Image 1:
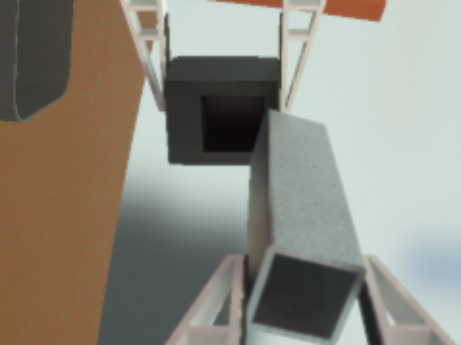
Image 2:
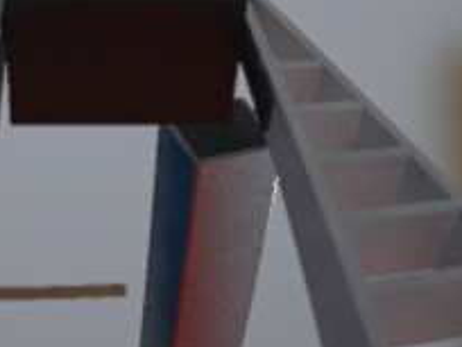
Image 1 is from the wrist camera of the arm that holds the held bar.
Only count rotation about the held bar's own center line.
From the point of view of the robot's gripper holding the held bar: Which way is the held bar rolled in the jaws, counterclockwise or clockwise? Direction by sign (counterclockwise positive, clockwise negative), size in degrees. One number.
-16
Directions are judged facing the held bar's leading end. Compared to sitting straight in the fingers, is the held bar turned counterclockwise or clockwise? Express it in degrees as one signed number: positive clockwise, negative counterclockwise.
-16
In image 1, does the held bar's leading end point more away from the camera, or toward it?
Away
